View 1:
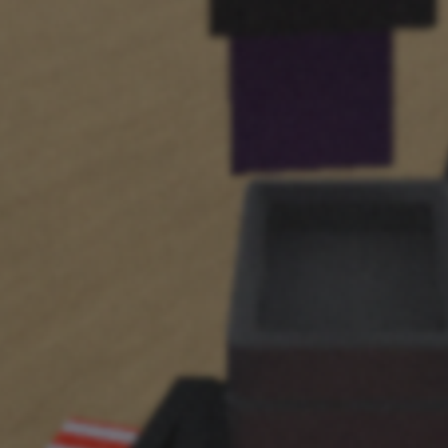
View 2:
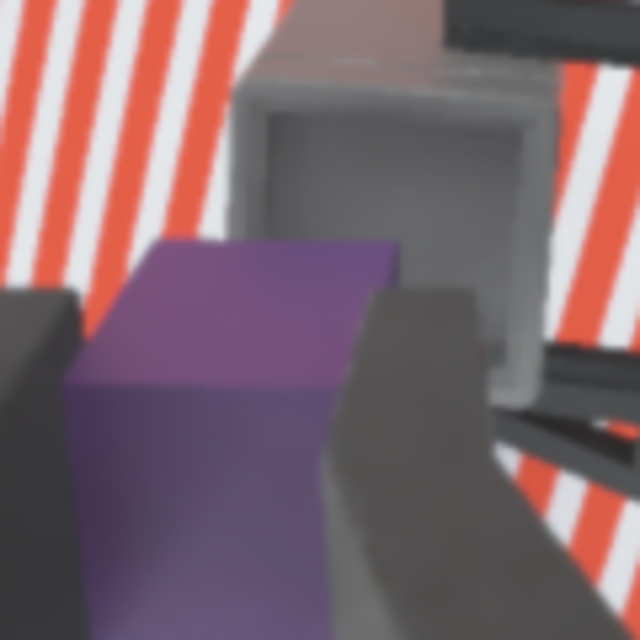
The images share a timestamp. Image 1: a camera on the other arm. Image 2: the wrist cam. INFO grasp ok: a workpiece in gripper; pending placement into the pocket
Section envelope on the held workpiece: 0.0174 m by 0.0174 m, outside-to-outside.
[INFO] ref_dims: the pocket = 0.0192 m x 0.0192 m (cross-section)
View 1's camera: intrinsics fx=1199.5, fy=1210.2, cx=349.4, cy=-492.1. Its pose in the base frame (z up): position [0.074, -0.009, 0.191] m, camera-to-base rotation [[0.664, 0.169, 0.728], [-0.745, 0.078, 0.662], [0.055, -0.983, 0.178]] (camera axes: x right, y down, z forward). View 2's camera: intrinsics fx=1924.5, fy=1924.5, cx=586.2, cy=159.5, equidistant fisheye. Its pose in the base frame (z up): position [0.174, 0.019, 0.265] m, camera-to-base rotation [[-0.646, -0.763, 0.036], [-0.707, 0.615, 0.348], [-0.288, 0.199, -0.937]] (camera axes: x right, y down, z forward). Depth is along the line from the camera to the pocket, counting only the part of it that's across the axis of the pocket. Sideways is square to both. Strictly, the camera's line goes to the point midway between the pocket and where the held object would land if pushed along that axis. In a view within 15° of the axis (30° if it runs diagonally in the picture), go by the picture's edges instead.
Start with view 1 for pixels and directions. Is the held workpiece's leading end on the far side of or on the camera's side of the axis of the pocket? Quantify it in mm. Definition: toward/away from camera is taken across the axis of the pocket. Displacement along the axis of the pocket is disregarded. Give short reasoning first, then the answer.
View 1: leading end at (308,120), pocket at (349,251)
View 2: leading end at (281,354), pocket at (386,247)
Let g be the gap along the axis, d the offset away from view 1's camera, and s the offset to the right in view 1
s ≈ -4.6 mm
In view 1 it looks 12.6 mm out along the axis: 0.78 g + 0.62 d + 0.01 s = 12.6
In view 2 it looks -5.0 mm across the axis (right is positive): -0.97 d - 0.24 s = -5.0
Solving: g = 11.2 mm, d = 6.3 mm
Final answer: far side, 6.3 mm

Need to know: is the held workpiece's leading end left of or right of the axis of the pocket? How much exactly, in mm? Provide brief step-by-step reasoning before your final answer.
Leading end at (308,120), pocket at (349,251)
Gap along the axis ≈ 11.2 mm
Pushed straight in, it lands at (308,211)
Its miss has a component of 41.0 px left
Scale that way ≈ 8.93 px/mm
Offset = 41.0 / 8.93 = 4.6 mm
Final answer: left, 4.6 mm

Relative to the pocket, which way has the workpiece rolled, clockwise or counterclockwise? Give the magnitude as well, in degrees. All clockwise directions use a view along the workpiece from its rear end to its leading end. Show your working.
Across its leading end, its midline runs from (231,124) to (384,116)
Matched to the pocket, that would run from (231,120) to (385,120)
So it's rolled about 5° counterclockwise
Final answer: counterclockwise, 5 degrees

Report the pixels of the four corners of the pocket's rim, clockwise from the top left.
(268,191), (431,191), (444,321), (255,321)

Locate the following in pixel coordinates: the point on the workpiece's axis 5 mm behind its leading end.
(308,78)

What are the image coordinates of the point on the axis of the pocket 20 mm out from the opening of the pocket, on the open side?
(349,79)

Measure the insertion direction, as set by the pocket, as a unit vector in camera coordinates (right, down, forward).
[0.00, 0.99, 0.12]

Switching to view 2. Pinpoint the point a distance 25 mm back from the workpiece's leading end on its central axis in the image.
(219,515)

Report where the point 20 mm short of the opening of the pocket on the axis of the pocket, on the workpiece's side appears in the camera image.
(356,348)

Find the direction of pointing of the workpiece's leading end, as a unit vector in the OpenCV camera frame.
[0.00, -0.29, 0.96]

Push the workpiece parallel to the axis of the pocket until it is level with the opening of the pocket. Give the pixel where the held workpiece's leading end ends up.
(302,298)

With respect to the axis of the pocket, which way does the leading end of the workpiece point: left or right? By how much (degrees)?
0 degrees
